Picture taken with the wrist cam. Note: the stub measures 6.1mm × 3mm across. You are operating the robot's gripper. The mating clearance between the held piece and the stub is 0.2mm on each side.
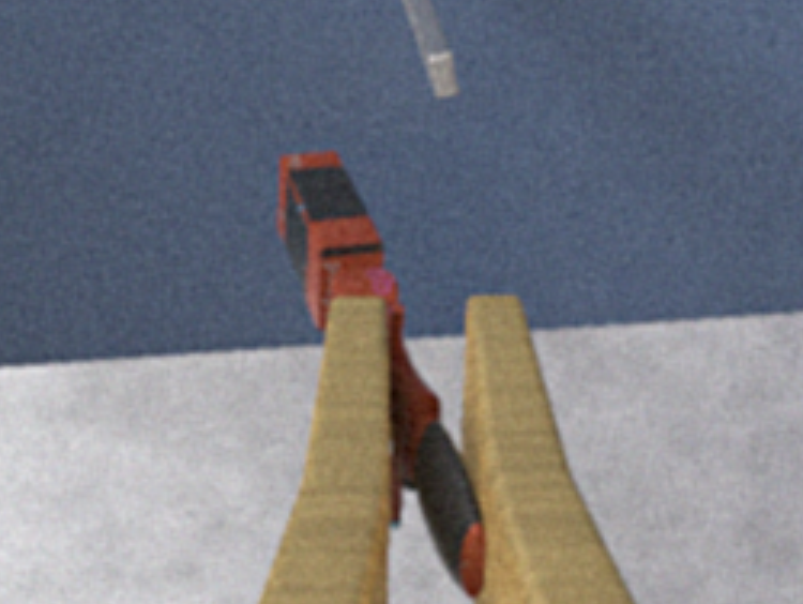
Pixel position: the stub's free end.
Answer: (444, 77)
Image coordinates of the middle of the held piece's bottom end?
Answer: (307, 190)
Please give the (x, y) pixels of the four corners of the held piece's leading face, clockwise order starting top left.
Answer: (279, 154), (337, 149), (334, 224), (277, 230)
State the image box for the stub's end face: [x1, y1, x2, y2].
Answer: [429, 53, 459, 100]
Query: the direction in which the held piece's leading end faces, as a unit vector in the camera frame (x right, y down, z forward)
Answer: [-0.32, -0.33, 0.89]
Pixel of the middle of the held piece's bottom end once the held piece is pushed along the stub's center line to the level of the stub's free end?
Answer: (300, 147)
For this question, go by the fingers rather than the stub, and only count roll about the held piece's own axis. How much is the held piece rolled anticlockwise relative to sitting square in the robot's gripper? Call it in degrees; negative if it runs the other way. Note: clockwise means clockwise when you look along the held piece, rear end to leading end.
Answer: -2.1
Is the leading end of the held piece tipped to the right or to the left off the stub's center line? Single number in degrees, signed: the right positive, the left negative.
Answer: -7.8
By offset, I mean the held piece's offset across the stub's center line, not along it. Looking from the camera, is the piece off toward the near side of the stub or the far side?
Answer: Far side
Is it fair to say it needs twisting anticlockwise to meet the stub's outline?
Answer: Yes
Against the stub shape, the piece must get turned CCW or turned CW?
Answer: CCW
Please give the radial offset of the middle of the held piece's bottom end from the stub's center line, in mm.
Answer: 20.3 mm
